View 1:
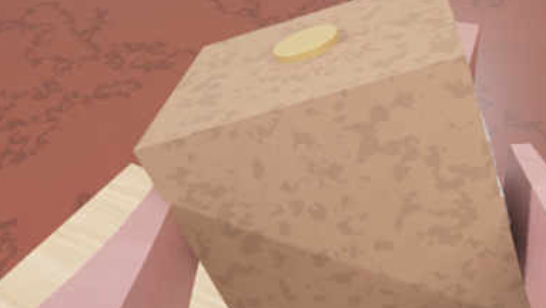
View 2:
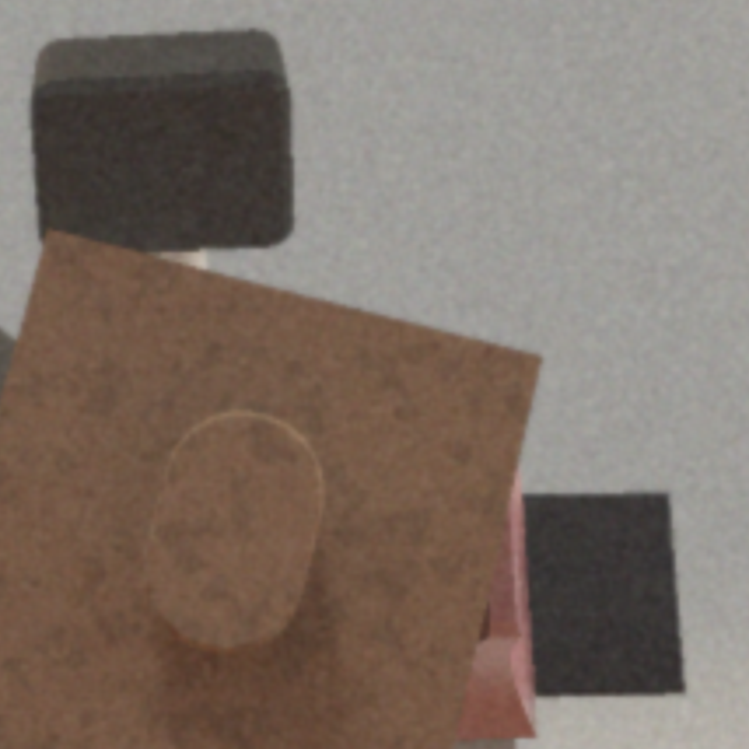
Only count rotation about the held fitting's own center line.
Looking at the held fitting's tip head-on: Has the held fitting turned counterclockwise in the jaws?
No
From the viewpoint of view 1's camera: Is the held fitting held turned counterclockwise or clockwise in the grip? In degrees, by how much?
Counterclockwise, 16°
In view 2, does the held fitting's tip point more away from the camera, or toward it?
Toward
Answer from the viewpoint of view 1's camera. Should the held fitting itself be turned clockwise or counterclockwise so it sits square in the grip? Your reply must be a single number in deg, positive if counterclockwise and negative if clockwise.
-16
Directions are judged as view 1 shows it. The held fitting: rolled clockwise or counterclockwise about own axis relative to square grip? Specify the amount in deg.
Counterclockwise, 16°
